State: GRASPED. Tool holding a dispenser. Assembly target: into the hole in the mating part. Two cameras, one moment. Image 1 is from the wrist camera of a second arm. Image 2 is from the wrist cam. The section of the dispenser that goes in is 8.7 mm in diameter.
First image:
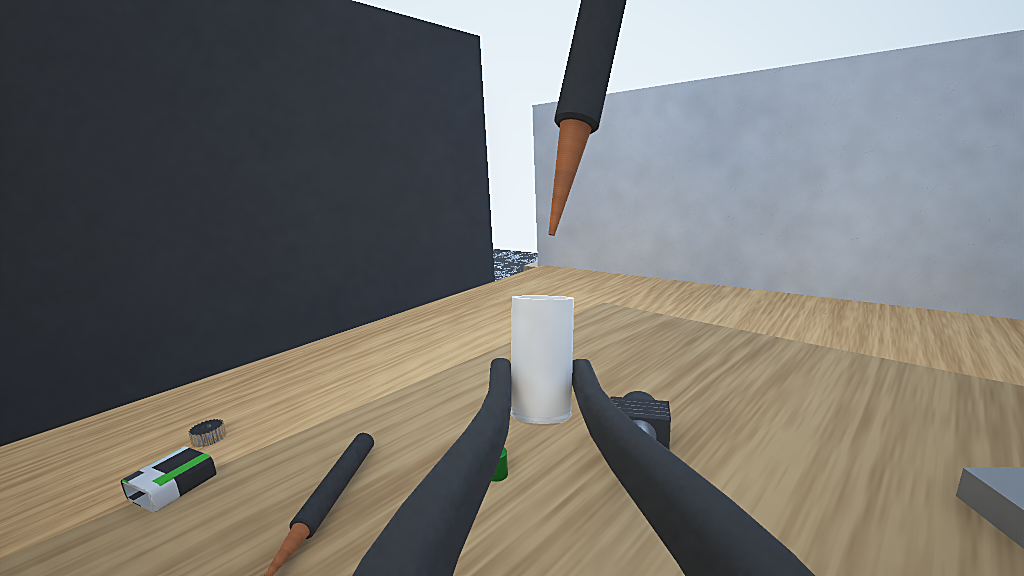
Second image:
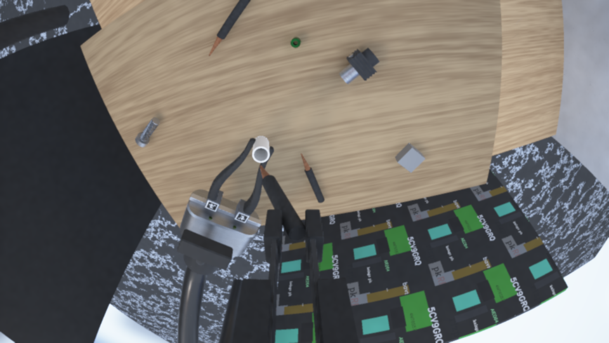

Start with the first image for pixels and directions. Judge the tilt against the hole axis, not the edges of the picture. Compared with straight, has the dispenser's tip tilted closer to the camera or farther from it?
Closer to the camera.
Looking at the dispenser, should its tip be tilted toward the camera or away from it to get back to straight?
away
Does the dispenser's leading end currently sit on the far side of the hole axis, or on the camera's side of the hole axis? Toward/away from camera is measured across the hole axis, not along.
camera's side
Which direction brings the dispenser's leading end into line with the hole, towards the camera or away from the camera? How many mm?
away, 3.9 mm
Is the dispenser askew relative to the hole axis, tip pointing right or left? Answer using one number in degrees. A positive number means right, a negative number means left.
-11
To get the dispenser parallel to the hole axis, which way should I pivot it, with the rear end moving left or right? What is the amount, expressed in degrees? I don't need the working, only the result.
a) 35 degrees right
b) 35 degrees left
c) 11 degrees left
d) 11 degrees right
c
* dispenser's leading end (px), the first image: (551, 234)
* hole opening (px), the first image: (542, 297)
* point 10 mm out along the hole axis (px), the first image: (543, 261)
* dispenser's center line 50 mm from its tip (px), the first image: (590, 59)
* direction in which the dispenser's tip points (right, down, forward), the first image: [-0.22, 0.97, -0.05]
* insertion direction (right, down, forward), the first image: [-0.02, 1.00, 0.06]
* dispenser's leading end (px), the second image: (260, 166)
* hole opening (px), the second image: (260, 154)
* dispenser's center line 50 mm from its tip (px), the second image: (274, 192)
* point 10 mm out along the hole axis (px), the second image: (260, 158)
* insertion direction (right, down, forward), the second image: [-0.14, -0.45, 0.88]
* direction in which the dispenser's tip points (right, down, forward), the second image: [-0.37, -0.43, 0.82]
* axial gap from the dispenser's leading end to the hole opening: 17.2 mm
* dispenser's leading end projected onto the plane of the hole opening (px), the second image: (260, 158)
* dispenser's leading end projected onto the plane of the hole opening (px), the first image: (550, 298)
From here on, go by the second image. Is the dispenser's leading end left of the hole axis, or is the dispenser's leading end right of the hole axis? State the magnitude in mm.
left, 0.2 mm
